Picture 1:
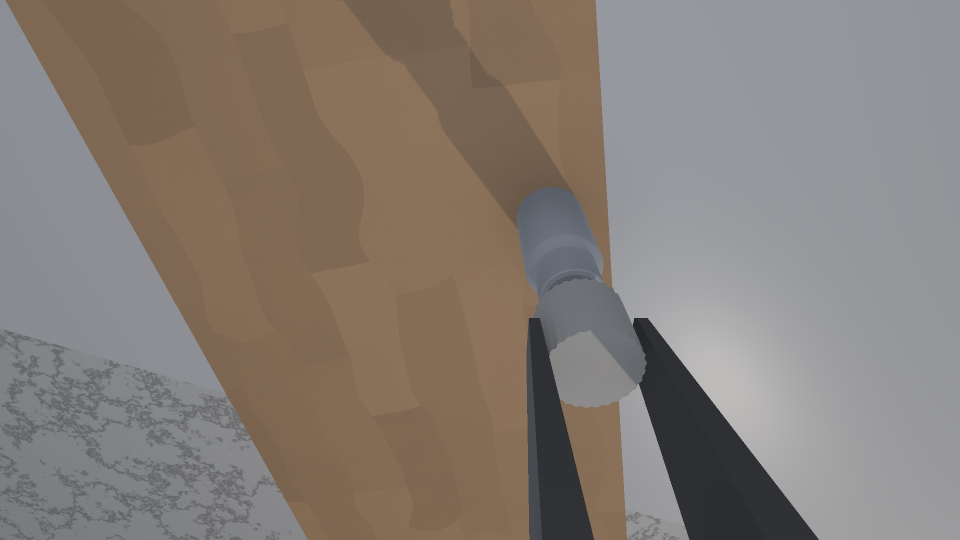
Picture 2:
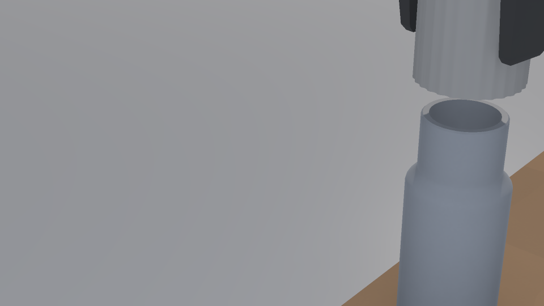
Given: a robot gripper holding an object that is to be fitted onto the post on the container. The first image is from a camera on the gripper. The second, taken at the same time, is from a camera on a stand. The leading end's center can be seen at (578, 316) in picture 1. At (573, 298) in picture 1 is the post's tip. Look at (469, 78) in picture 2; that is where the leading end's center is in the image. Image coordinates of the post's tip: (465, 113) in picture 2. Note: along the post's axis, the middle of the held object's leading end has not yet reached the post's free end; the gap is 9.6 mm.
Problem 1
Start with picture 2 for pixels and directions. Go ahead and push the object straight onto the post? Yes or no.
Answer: Yes. It's lined up and straight, so guide it straight on.
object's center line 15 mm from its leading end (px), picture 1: (587, 347)
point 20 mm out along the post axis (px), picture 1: (584, 336)
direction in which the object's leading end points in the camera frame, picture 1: [0.00, -0.51, 0.86]
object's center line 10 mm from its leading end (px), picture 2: (473, 39)
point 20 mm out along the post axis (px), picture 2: (472, 37)
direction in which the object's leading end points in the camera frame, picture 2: [0.01, 0.89, 0.45]
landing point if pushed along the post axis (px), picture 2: (465, 113)
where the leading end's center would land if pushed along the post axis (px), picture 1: (573, 299)
